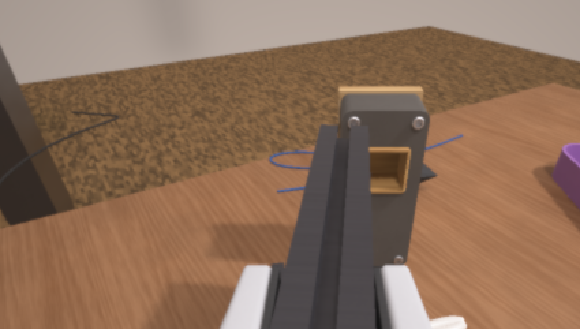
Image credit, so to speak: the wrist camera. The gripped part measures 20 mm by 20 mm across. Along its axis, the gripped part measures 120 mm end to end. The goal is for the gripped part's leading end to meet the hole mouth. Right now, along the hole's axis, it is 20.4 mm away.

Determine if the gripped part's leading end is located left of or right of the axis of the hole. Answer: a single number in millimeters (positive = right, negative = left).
-16.4

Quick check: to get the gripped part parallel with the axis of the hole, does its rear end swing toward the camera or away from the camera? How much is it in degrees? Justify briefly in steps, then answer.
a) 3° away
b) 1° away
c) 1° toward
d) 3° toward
If it were straight, the gripped part would be seen about 24° from end-on
It's seen about 21° from end-on
Its rear end leans 24 - 21 = 3° toward the camera, so its leading end points away from the camera
Answer: a

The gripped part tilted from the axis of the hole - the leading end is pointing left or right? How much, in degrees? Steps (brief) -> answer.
Leading end at [343, 148]
50 mm back along its center line: [338, 204]
If it were straight, that would be at [348, 211]
The difference has a component of 8.8 px left
At about 2.98 px/mm, that's 8.8 / 2.98 = 3.0 mm
Its rear end leans asin(3.0 / 50) = 3° that way, so its leading end points right
Answer: 3° right

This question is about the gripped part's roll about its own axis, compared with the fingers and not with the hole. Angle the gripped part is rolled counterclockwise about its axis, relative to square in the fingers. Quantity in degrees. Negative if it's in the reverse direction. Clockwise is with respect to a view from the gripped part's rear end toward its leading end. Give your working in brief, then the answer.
Across its leading end, its midline runs from [320, 147] to [367, 148]
Square in the fingers, that would run from [320, 147] to [367, 148]
So it's rolled about 0°
Answer: 0

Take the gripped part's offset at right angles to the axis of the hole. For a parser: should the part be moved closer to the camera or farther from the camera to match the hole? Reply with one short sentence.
It should be moved farther from the camera.

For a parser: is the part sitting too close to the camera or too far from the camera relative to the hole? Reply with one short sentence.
It is too close to the camera.

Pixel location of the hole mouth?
[383, 172]

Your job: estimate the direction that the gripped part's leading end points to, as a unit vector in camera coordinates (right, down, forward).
[0.07, -0.60, 0.80]

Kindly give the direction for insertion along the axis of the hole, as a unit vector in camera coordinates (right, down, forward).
[0.00, -0.64, 0.77]

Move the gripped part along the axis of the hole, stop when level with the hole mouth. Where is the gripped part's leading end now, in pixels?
[342, 129]
